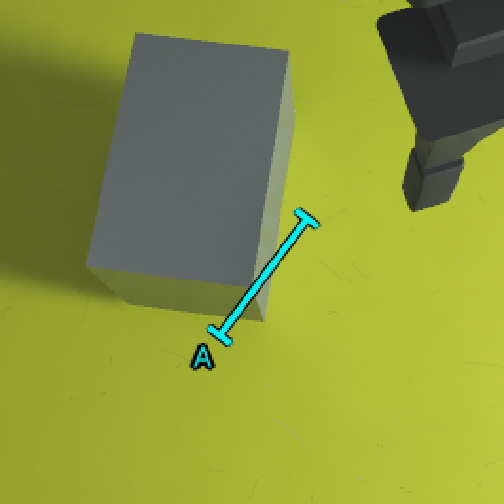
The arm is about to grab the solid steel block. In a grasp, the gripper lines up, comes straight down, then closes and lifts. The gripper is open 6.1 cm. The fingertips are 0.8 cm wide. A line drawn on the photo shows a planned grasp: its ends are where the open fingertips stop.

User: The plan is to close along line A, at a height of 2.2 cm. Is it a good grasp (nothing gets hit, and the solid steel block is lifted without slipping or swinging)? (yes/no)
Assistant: no
